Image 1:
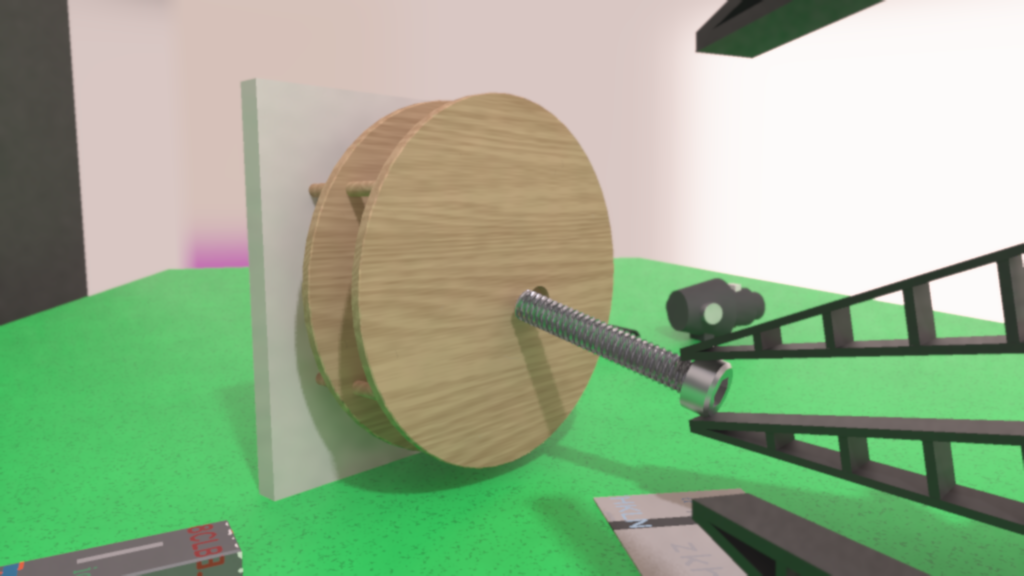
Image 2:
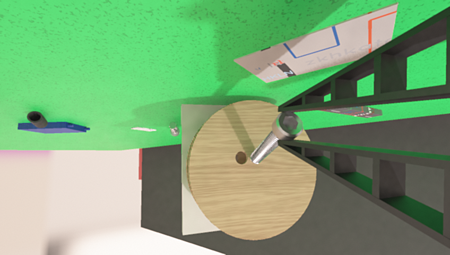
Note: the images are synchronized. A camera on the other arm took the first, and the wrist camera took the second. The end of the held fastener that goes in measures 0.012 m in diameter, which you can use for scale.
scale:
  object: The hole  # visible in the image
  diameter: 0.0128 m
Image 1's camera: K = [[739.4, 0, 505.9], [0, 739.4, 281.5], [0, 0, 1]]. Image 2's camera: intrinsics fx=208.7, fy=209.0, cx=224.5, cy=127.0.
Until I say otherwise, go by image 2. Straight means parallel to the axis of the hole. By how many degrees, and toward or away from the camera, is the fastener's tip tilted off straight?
5 degrees, away from the camera.
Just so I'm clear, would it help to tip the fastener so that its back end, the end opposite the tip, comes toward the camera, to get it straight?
No
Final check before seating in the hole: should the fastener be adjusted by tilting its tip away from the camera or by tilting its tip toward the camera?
It should be adjusted by tilting its tip 5° toward the camera.
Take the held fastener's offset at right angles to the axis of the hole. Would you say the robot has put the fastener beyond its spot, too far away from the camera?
Yes
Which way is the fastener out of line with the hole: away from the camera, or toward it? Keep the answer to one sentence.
It is out of line away from the camera.
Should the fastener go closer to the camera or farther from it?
Closer
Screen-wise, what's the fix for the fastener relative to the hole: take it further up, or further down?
Take it further up on the screen.
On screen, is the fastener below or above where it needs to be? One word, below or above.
below
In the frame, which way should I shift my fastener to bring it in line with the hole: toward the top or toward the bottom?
top
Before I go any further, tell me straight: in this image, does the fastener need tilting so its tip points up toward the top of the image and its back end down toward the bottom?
Yes
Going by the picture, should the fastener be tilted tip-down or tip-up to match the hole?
tip-up
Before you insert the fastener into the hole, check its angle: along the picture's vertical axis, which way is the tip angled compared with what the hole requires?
Down
